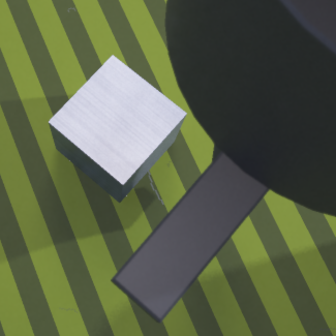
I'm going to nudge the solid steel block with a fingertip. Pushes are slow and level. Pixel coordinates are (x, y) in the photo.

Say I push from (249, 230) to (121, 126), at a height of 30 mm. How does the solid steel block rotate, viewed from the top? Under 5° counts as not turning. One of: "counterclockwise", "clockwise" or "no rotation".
no rotation
